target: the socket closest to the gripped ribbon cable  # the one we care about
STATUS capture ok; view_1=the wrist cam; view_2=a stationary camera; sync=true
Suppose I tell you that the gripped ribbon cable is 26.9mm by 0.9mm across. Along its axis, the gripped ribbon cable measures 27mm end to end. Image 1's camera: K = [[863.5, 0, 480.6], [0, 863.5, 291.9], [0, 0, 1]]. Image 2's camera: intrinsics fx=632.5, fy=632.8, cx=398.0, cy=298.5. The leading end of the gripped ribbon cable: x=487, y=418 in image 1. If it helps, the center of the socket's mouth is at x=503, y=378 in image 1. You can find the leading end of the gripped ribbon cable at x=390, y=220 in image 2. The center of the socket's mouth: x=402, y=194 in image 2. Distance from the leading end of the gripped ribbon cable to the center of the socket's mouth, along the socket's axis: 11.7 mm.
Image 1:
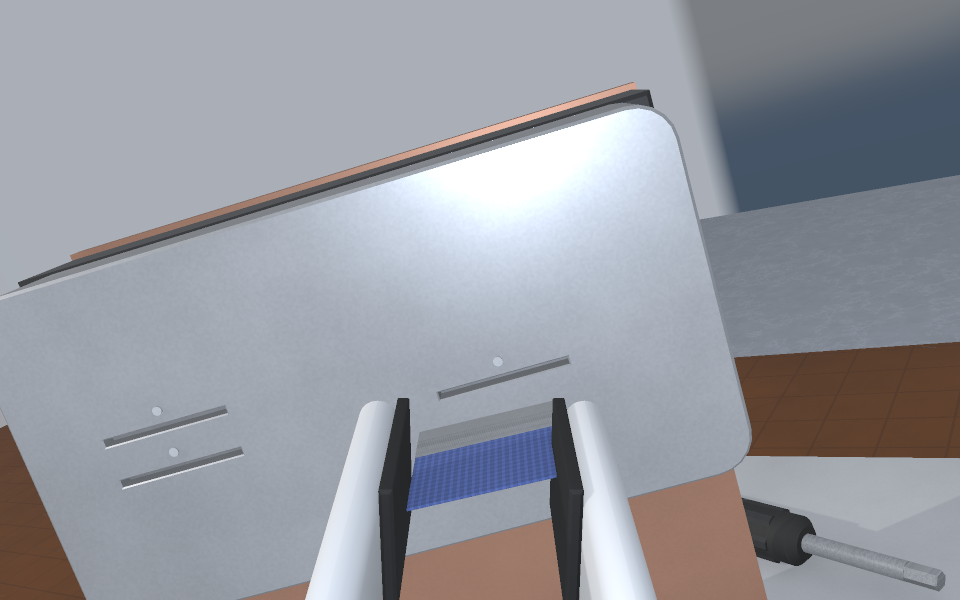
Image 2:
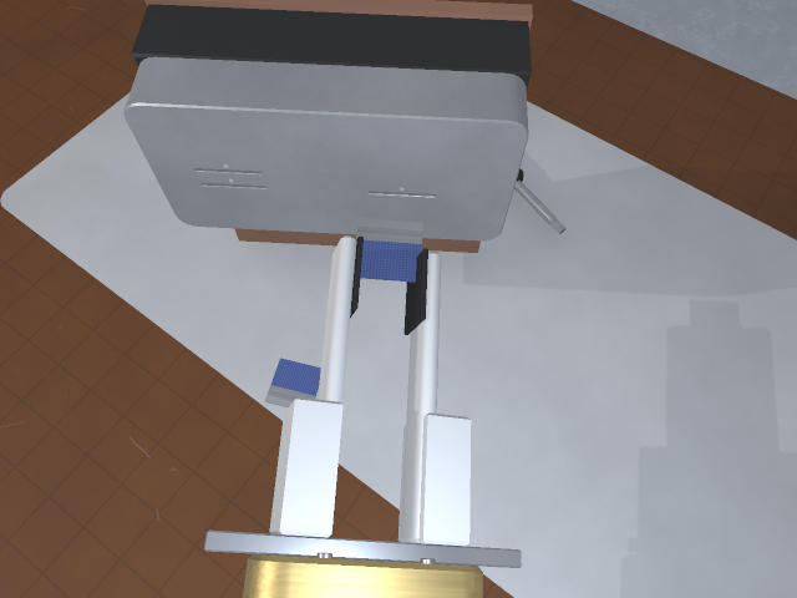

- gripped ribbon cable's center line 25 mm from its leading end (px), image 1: x=486, y=485
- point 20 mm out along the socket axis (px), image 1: x=502, y=414
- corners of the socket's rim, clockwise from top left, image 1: x=437, y=392, x=567, y=356, x=569, y=364, x=440, y=400
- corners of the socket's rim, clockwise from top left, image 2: x=369, y=191, x=435, y=194, x=434, y=197, x=369, y=193
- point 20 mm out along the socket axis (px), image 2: x=399, y=234
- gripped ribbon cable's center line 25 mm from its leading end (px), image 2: x=386, y=275
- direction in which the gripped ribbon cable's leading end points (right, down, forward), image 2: [0.06, -0.92, 0.39]
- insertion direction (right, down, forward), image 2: [0.05, -0.89, 0.46]
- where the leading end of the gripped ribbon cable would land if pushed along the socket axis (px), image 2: x=392, y=198
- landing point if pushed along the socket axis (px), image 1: x=488, y=397
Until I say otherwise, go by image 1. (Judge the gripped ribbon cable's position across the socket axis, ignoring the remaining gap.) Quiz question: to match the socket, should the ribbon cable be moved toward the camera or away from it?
Toward it
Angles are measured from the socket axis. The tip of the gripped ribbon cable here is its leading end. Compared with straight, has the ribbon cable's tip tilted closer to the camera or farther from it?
Closer to the camera.
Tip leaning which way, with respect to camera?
Toward the camera.
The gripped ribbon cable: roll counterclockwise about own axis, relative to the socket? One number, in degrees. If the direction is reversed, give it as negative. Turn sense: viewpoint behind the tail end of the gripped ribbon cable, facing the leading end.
-2
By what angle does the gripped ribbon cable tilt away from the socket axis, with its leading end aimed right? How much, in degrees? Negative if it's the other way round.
-1
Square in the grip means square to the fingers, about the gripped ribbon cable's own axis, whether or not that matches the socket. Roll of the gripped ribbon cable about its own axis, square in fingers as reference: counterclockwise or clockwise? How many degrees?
counterclockwise, 15 degrees
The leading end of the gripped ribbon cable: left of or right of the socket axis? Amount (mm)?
left, 2.9 mm
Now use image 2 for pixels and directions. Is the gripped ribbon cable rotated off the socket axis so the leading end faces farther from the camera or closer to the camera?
closer
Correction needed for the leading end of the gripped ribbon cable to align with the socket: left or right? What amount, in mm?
right, 4.0 mm
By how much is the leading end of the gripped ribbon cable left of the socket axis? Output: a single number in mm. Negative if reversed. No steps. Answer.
4.0
